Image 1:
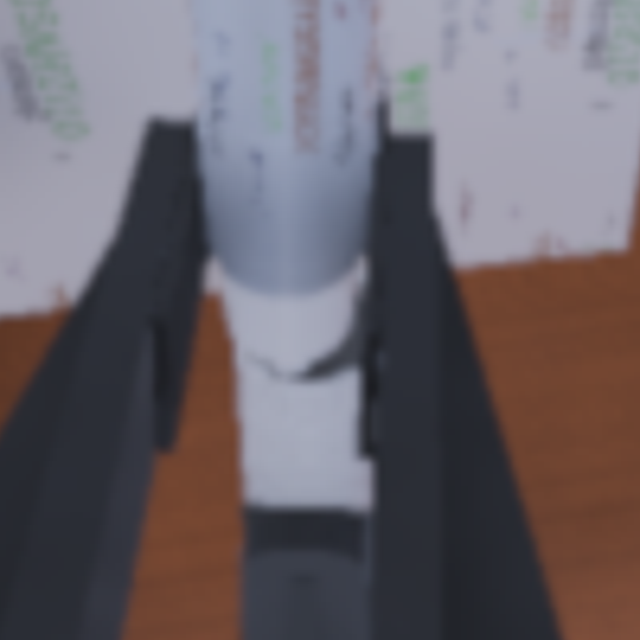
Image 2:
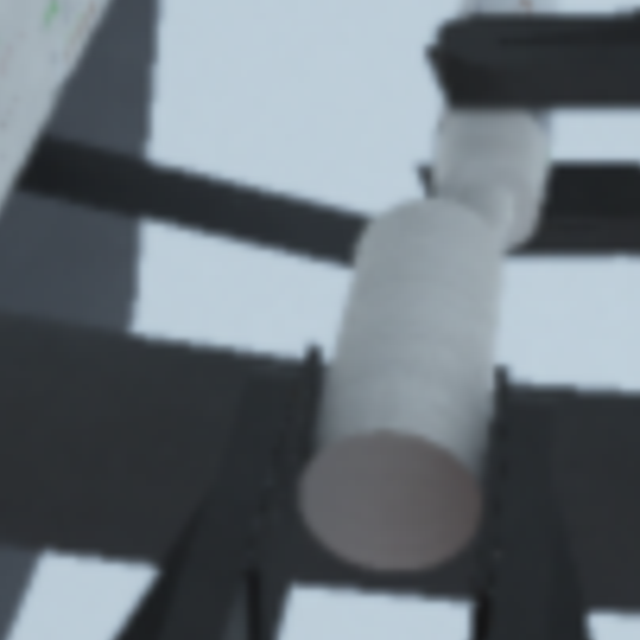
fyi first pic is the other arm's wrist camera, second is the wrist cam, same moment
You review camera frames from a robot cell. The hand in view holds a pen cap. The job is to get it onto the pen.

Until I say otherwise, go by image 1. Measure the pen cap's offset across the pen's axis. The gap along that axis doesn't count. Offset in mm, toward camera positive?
-5.3 mm
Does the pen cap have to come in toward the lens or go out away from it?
in
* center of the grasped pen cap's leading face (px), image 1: (312, 320)
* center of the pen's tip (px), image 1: (290, 357)
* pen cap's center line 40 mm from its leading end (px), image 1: (310, 475)
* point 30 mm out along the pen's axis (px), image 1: (291, 476)
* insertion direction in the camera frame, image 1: [0.10, -0.61, -0.78]
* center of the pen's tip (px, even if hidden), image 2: (480, 248)
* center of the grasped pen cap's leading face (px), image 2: (431, 262)
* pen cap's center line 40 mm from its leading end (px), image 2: (395, 476)
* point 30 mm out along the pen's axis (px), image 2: (461, 398)
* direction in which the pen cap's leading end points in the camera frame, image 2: [-0.03, -0.59, 0.81]
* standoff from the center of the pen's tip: 1.0 mm
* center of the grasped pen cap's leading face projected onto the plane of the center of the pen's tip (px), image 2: (432, 257)
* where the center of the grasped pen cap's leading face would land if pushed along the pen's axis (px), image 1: (312, 316)
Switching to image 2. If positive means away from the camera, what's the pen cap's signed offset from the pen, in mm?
+2.3 mm
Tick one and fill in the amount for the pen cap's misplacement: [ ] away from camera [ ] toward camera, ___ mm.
Away from camera, 2.3 mm
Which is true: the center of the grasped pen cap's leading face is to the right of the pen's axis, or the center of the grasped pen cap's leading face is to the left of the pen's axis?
left
